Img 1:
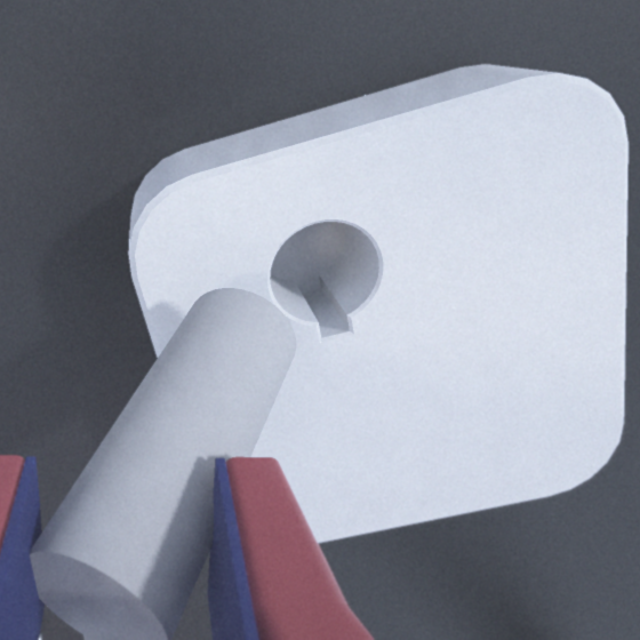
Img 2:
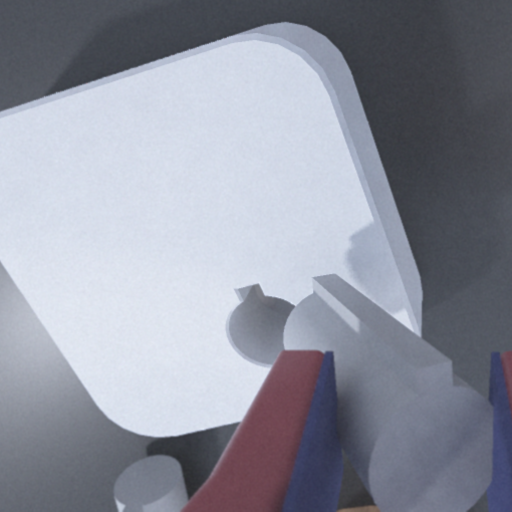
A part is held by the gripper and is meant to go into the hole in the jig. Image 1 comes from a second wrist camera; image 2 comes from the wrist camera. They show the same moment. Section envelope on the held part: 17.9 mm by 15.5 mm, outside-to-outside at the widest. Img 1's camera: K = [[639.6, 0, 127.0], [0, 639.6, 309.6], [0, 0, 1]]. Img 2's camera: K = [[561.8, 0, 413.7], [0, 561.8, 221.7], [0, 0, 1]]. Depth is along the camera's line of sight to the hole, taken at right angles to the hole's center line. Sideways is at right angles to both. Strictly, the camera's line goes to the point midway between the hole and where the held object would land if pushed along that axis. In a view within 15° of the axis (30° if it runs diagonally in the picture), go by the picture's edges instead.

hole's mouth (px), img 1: [325, 274]
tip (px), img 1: [240, 334]
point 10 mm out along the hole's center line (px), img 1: [344, 302]
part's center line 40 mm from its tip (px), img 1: [102, 588]
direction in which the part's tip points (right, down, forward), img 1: [0.45, -0.58, 0.68]
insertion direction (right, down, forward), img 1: [0.02, -0.41, 0.91]
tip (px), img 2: [328, 333]
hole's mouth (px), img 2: [269, 332]
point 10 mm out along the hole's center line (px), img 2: [254, 366]
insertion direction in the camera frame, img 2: [0.02, -0.41, 0.91]
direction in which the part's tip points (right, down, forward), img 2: [-0.41, -0.13, 0.90]
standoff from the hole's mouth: 8.0 mm
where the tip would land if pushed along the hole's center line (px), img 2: [335, 307]
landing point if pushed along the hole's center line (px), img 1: [233, 310]
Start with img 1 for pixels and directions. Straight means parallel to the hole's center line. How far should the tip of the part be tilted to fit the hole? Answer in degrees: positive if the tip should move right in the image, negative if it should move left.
-30°
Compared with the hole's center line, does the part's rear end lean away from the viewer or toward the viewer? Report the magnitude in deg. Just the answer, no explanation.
away, 1°
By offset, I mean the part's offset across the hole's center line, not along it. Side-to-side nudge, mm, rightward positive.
14.1 mm
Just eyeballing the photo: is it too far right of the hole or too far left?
It's too far left.
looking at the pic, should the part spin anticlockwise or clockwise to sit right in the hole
anticlockwise
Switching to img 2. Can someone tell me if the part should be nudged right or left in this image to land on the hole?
It should be nudged left.
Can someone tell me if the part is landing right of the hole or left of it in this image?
It's landing right of it.
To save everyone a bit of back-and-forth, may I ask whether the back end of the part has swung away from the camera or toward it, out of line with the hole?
Toward
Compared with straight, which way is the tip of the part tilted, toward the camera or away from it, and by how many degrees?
Away from the camera, 24°
